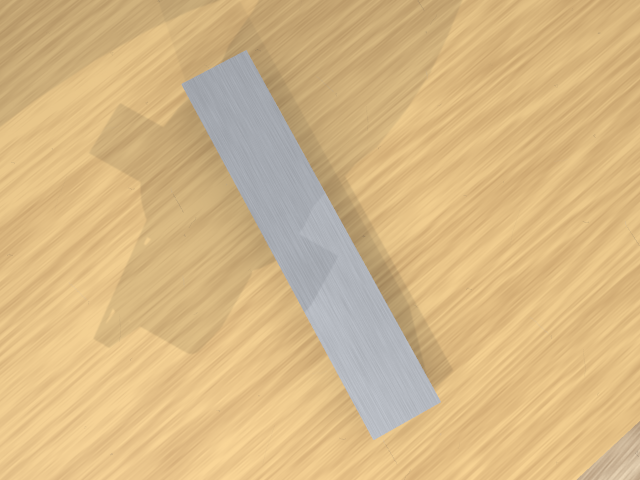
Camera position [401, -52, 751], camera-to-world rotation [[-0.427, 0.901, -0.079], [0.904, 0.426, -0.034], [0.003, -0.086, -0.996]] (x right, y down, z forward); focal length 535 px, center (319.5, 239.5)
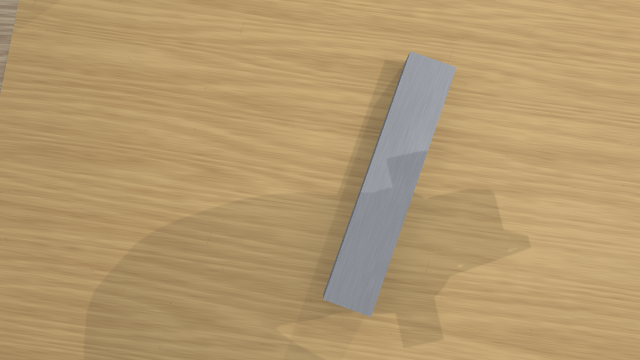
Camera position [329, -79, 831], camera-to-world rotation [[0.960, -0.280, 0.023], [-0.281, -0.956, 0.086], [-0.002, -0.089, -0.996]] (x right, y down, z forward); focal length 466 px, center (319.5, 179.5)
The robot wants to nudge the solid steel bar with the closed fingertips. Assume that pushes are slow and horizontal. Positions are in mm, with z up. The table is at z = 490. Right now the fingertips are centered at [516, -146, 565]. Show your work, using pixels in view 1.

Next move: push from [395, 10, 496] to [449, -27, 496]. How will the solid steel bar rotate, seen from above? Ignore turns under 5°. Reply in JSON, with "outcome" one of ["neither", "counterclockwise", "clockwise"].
Center of mass: [308, 241]
Path: [442, 331] to [322, 402]
Looking along the push, its line passes 69 mm left of the center of mass.
Pushing on the left turns it clockwise.
Answer: {"outcome": "clockwise"}
